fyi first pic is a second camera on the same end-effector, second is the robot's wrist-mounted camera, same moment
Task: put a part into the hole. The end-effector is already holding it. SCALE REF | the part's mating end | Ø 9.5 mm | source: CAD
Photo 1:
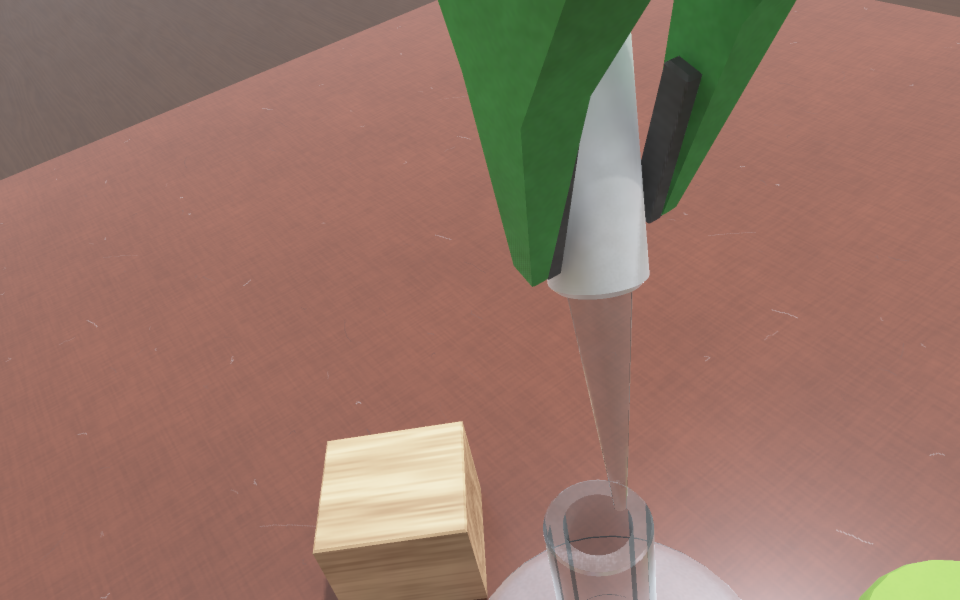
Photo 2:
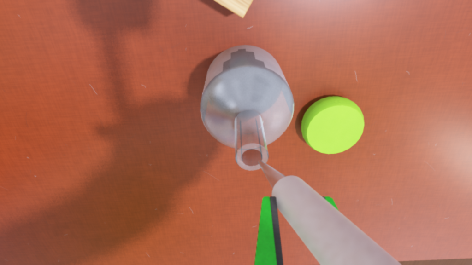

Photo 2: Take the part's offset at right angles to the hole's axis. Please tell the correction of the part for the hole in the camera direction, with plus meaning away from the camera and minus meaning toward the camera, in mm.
-1.6 mm
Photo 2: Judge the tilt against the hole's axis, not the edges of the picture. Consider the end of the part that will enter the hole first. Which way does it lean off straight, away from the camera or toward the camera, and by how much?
Away from the camera, 16°
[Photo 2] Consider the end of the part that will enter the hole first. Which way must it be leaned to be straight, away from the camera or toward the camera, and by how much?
Toward the camera, 16°
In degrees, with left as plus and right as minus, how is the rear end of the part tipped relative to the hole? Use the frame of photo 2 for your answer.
-14°
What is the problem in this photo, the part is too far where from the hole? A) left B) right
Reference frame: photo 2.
B
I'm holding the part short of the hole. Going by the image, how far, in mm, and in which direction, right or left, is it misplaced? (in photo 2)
3.7 mm, right
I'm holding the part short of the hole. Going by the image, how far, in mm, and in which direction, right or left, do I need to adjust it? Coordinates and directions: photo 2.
3.7 mm, left
